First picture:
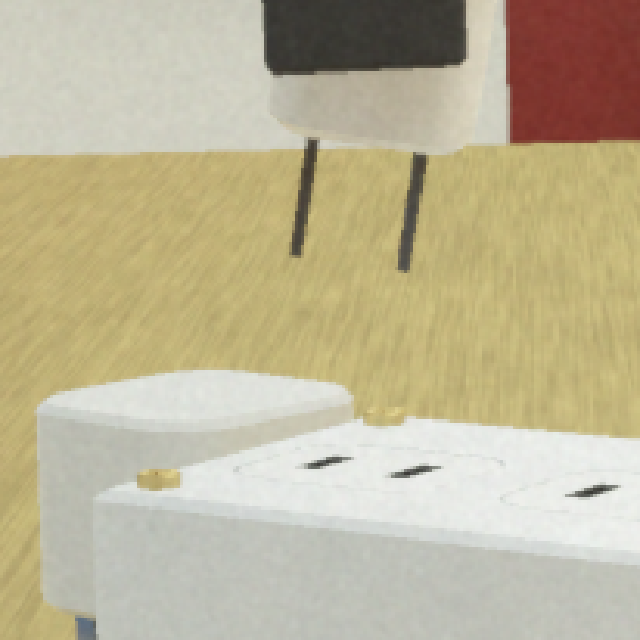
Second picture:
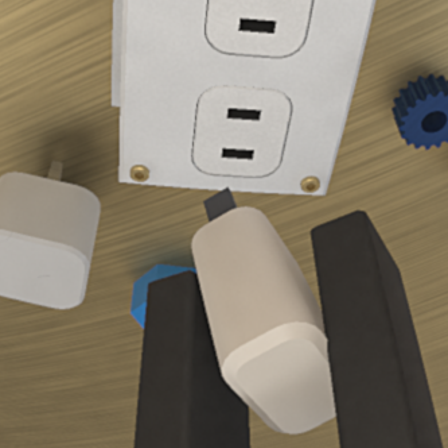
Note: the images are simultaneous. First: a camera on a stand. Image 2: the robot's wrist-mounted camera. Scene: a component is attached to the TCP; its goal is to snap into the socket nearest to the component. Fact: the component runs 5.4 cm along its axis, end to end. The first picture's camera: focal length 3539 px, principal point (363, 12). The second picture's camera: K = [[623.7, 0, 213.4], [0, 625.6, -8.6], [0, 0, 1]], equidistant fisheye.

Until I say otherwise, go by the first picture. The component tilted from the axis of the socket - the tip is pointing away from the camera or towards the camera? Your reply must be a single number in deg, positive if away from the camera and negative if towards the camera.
16
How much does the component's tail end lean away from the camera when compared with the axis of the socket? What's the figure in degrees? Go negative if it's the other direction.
-16
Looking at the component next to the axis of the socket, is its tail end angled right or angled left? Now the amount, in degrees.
10 degrees right
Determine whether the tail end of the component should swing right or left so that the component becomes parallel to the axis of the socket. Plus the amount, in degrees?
10 degrees left
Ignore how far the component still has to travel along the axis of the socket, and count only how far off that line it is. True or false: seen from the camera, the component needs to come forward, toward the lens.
True
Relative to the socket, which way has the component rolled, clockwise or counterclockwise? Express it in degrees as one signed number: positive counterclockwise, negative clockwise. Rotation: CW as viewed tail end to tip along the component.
34
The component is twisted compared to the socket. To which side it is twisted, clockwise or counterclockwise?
Counterclockwise
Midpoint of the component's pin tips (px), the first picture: (350, 255)
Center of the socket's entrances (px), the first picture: (369, 466)
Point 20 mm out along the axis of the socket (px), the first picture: (364, 297)
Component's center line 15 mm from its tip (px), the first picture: (368, 138)
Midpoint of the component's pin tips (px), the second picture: (231, 216)
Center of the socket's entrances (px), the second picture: (240, 134)
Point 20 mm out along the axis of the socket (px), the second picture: (244, 190)
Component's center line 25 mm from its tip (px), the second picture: (255, 281)
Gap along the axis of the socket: 24.5 mm
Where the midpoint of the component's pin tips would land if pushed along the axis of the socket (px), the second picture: (228, 145)
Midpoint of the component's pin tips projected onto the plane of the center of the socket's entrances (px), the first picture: (356, 460)
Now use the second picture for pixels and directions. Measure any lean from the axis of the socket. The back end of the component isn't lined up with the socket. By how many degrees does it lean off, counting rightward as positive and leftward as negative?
+10°
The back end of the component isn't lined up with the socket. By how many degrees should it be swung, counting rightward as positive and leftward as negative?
-10°
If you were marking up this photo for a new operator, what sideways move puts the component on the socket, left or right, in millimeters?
Right, 3.1 mm
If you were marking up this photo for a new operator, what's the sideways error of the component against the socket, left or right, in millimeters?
Left, 3.1 mm
